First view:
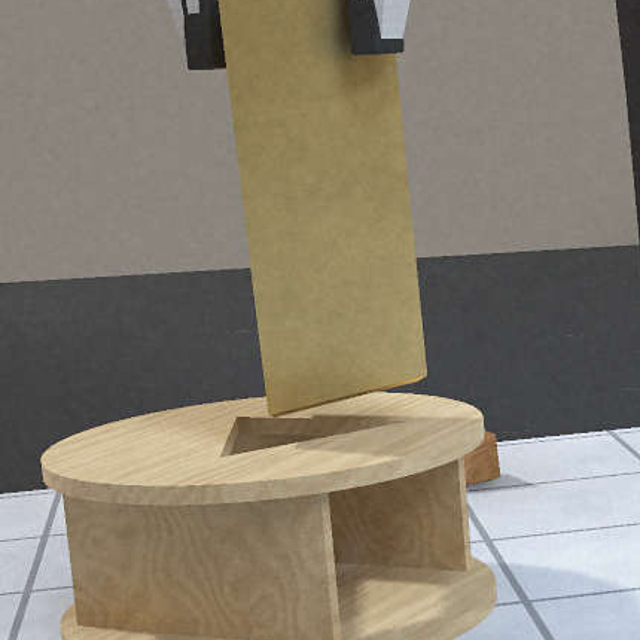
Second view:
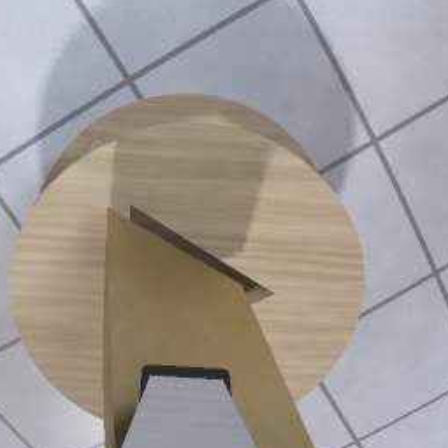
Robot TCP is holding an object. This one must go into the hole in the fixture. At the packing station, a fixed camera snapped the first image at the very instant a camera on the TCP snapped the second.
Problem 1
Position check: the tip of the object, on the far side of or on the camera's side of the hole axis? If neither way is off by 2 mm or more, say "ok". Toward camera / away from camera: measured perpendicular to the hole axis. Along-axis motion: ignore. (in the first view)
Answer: Far side

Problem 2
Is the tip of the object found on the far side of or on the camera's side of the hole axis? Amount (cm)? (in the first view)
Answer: Far side, 0.3 cm

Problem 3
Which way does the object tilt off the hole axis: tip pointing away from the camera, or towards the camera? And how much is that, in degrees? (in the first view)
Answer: Away, 5 deg

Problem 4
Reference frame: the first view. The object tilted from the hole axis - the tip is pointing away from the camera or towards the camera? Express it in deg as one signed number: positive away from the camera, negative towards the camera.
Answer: 5

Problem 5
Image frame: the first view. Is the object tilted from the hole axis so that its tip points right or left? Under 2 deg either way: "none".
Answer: none
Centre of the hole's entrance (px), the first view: (288, 431)
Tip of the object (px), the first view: (325, 390)
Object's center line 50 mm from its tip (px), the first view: (301, 179)
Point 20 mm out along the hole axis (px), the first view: (280, 346)
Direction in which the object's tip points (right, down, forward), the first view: [0.09, 0.96, 0.25]
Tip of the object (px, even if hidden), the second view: (150, 281)
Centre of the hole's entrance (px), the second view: (176, 288)
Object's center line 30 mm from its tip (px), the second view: (160, 342)
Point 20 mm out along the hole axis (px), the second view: (177, 327)
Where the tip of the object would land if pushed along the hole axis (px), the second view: (151, 267)
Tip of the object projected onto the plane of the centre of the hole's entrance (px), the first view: (328, 425)

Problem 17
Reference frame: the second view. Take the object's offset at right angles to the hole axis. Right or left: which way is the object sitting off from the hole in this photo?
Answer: left

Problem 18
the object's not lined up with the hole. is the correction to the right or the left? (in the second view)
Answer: to the right

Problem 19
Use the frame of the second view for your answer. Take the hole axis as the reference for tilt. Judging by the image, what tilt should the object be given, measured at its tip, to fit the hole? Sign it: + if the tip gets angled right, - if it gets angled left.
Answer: 5°

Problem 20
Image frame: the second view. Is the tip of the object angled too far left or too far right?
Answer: Too far left
